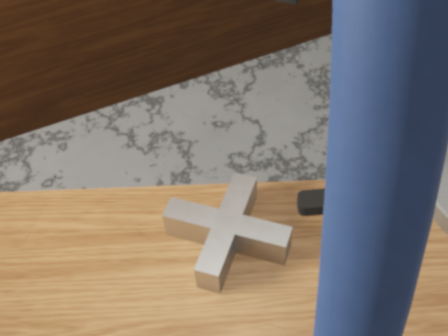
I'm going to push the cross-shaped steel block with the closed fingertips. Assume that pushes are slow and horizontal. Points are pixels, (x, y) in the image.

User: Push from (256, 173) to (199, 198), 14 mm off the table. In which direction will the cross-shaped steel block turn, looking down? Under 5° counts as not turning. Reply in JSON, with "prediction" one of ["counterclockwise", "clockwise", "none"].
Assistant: {"prediction": "counterclockwise"}
